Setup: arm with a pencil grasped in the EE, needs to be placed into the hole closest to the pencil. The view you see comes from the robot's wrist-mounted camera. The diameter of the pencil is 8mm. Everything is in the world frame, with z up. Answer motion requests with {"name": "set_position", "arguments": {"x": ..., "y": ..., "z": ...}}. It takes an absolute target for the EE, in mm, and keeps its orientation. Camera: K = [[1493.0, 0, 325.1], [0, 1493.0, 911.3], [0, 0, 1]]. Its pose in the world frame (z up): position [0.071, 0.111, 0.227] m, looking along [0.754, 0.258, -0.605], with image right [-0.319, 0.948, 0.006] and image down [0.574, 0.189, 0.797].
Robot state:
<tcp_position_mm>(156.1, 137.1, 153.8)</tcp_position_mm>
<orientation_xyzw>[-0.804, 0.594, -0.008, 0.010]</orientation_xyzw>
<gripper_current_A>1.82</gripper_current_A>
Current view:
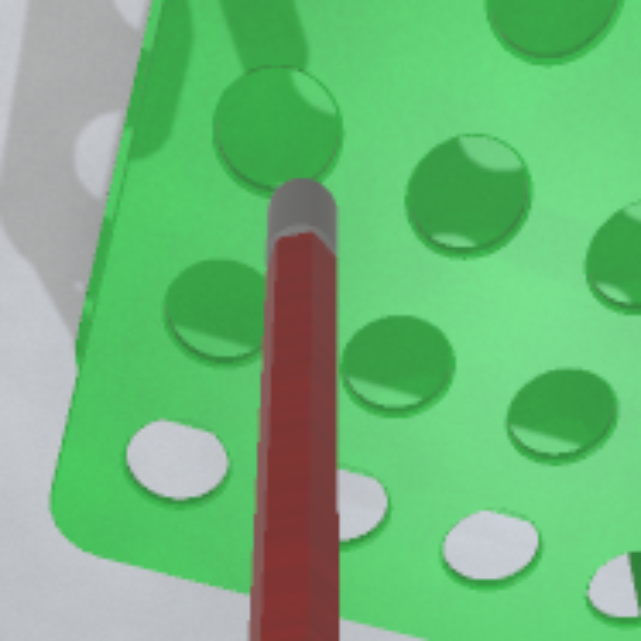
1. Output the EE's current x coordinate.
156.1 mm
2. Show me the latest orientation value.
[-0.804, 0.594, -0.008, 0.010]
